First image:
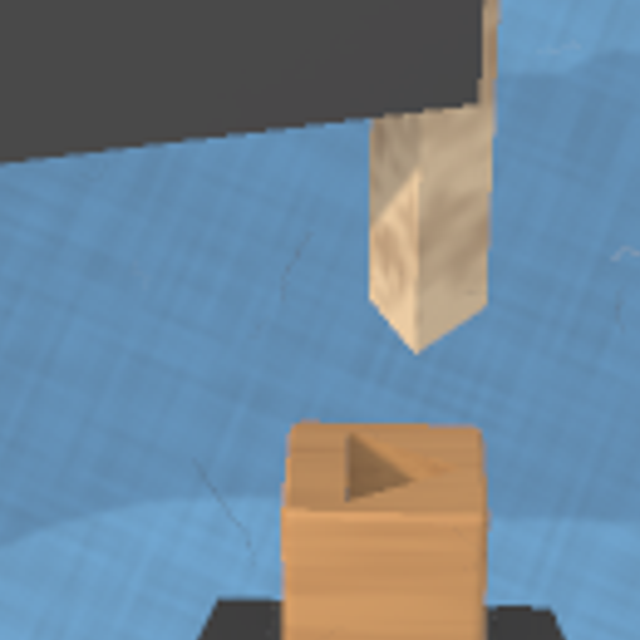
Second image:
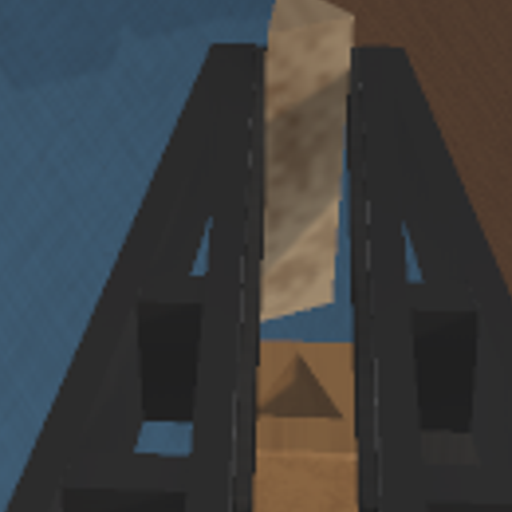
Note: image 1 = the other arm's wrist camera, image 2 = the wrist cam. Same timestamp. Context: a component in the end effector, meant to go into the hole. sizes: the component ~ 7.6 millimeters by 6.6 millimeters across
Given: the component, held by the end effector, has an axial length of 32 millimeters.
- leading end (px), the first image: (423, 318)
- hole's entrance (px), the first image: (385, 466)
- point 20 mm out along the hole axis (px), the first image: (389, 186)
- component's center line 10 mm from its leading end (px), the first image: (426, 177)
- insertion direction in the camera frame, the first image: [0.02, 0.91, 0.41]
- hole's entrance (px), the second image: (297, 394)
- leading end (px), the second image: (284, 294)
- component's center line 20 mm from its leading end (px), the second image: (293, 124)
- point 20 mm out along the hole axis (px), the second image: (297, 234)
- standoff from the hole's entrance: 10.3 mm
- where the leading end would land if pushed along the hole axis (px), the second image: (284, 374)
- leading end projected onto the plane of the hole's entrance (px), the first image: (420, 457)
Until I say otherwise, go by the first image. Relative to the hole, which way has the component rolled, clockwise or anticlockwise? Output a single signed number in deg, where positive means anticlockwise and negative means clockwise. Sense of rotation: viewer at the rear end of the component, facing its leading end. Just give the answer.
23
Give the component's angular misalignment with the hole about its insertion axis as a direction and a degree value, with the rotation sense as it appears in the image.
anticlockwise 23 deg
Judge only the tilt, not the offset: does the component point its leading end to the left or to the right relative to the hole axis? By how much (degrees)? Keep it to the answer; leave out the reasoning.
0°
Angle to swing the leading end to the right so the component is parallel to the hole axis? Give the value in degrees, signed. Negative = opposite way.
0
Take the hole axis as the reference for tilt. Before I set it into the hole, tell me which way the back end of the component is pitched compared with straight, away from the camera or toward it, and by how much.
Toward the camera by 3°
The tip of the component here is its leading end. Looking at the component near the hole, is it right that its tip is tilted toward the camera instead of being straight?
No
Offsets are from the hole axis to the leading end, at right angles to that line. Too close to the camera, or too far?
Too far.
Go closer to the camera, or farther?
Closer.
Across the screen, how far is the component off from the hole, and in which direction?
2.2 mm to the right
